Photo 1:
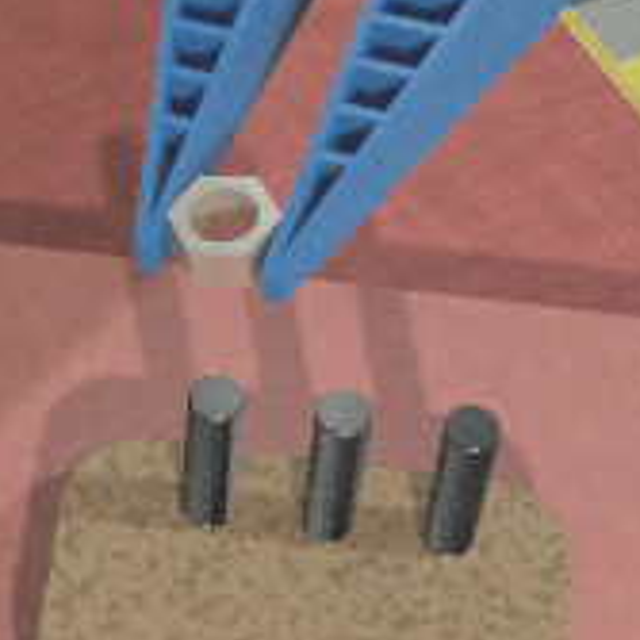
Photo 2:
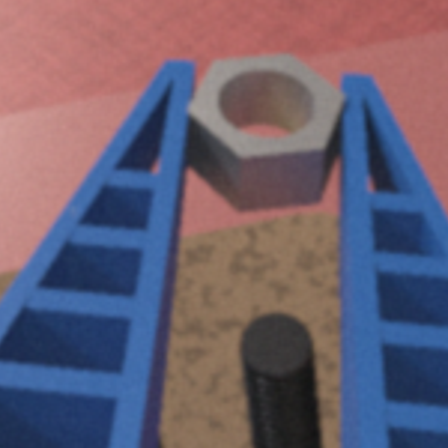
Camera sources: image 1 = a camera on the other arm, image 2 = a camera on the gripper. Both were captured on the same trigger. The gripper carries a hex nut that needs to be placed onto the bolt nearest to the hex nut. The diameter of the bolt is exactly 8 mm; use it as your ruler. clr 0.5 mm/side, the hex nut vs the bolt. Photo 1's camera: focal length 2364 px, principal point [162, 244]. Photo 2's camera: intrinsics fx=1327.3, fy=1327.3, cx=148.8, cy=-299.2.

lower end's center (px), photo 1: [227, 248]
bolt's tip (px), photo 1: [216, 396]
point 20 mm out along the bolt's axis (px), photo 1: [225, 307]
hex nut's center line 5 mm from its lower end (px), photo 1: [224, 223]
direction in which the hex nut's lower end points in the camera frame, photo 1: [0.09, 0.63, 0.77]
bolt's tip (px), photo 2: [275, 342]
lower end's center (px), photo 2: [263, 159]
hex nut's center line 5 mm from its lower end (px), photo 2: [265, 117]
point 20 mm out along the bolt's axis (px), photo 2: [260, 205]
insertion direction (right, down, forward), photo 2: [0.12, 0.89, 0.45]
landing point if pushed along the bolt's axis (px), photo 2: [286, 363]
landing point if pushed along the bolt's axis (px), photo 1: [215, 380]

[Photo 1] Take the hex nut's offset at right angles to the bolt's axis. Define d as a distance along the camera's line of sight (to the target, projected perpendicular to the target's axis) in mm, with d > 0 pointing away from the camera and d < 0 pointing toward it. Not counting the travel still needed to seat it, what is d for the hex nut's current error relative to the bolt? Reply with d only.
2.7

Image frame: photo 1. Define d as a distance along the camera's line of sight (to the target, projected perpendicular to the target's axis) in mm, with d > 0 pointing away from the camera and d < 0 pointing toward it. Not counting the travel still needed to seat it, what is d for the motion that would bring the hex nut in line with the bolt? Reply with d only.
-2.7

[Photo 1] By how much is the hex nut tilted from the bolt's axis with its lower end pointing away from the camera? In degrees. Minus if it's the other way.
+1

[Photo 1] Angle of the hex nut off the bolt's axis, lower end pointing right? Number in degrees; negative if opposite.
+7

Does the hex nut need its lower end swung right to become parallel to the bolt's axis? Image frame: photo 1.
no

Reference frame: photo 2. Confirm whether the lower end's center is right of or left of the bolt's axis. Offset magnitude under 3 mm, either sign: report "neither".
neither

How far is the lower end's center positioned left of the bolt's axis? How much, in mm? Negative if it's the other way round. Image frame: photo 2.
-0.8
